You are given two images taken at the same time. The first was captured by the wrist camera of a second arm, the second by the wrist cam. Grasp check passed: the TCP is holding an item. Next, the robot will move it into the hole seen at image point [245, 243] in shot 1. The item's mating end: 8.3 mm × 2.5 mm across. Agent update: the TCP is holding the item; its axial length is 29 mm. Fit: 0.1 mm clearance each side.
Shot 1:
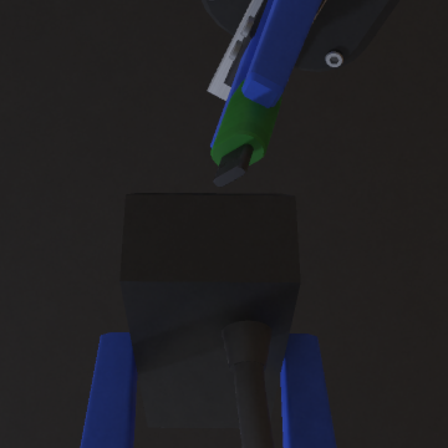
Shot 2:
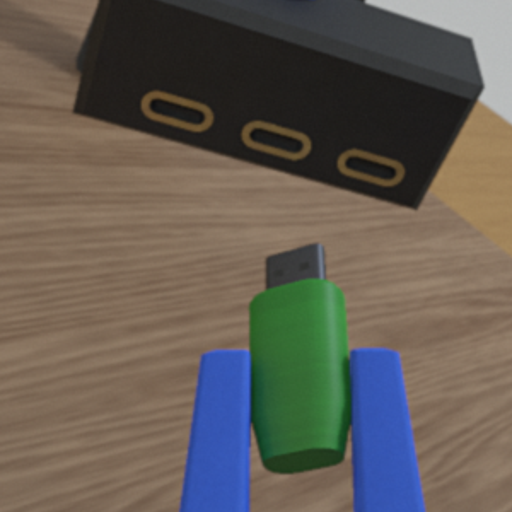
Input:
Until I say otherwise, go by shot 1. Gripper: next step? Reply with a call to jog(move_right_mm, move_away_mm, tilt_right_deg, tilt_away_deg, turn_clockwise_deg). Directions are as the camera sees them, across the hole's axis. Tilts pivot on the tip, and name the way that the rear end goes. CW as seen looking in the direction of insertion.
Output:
jog(2.6, -17.2, -14, -7, 44)
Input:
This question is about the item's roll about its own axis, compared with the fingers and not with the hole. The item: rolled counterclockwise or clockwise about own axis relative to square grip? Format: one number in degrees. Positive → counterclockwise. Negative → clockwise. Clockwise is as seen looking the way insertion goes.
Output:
23
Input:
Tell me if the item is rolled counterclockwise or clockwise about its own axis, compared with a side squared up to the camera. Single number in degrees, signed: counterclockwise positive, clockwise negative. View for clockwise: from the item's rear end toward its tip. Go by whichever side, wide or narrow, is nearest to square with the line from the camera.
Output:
33
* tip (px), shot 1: x=229, y=177
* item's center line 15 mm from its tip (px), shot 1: x=246, y=127
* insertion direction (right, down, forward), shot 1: [0.00, 0.89, -0.46]
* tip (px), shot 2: x=294, y=253
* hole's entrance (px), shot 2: x=177, y=111
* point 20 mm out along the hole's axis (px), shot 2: x=167, y=194
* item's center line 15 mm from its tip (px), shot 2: x=298, y=353
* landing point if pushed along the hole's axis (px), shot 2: x=292, y=134
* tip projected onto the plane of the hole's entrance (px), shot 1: x=230, y=297
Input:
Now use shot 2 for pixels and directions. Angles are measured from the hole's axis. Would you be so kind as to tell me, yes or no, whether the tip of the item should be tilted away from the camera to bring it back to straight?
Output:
Yes
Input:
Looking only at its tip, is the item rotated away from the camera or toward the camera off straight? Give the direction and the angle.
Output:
Toward the camera, 15°
